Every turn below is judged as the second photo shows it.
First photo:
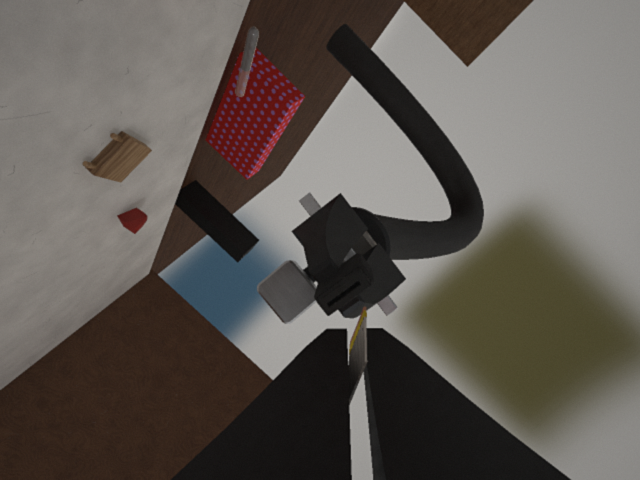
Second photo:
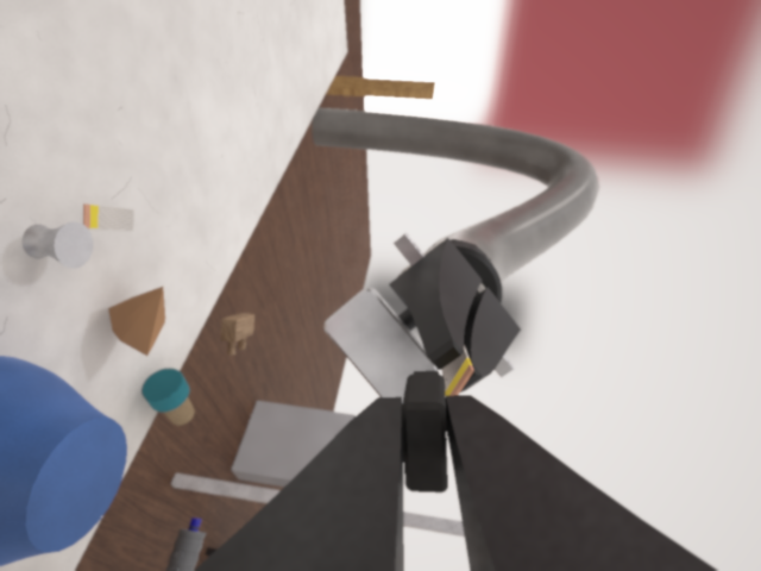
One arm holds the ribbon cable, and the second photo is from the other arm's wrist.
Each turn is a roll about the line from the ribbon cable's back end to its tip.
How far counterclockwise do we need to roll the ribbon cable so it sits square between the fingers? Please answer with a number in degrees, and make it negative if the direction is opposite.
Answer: -22
